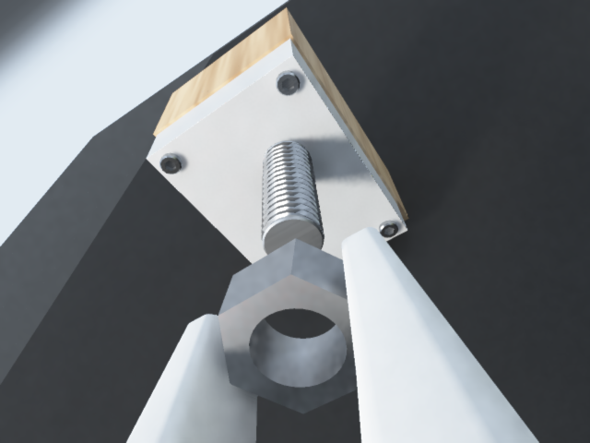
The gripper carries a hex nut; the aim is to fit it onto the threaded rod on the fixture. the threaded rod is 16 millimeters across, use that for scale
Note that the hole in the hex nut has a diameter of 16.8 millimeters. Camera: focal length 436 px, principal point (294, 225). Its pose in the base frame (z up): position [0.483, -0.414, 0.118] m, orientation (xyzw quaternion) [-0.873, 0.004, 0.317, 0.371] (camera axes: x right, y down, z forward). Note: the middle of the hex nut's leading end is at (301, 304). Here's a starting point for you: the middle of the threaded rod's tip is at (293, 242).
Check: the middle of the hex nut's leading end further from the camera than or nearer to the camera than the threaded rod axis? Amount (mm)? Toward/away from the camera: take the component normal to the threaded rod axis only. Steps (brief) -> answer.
Leading end at (301, 304), threaded rod at (293, 242)
Gap along the axis ≈ 23.5 mm
Pushed straight on, it lands at (295, 232)
Its miss has a component of 10.6 px nearer to the camera
Scale that way ≈ 3.18 px/mm
Offset = 10.6 / 3.18 = 3.3 mm
=> Nearer, 3.3 mm
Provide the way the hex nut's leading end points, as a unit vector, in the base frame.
[-0.36, 0.90, -0.25]
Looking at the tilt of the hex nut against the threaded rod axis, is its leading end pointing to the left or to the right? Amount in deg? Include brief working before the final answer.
Leading end at (301, 304)
10 mm back along its center line: (298, 336)
If it were straight, that would be at (304, 345)
The difference has a component of 5.2 px to the left
At about 5.55 px/mm, that's 5.2 / 5.55 = 0.9 mm
Its rear end leans asin(0.9 / 10) = 5° that way, so its leading end points to the right
=> Right, 5°
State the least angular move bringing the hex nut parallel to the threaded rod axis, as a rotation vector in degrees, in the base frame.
[14, 5, -2]
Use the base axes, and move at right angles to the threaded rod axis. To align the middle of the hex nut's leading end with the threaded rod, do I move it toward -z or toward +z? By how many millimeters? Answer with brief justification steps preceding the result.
Move to the right ≈ -0.7 mm, along [0.81, 0.29, -0.50]
Move further from the camera ≈ 3.3 mm, along [-0.48, -0.17, -0.86]
z: -0.7 × -0.5 + 3.3 × -0.86 = -2.5 mm
=> -z, 2.5 mm
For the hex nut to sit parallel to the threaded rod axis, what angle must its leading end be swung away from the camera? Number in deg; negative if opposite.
-14
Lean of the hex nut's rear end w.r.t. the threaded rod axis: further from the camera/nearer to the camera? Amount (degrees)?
Nearer, 14°
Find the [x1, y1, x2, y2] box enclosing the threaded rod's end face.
[263, 219, 322, 264]
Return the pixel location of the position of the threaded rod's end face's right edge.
(322, 240)
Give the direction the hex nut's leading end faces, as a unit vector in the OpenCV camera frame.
[0.06, -0.40, 0.91]
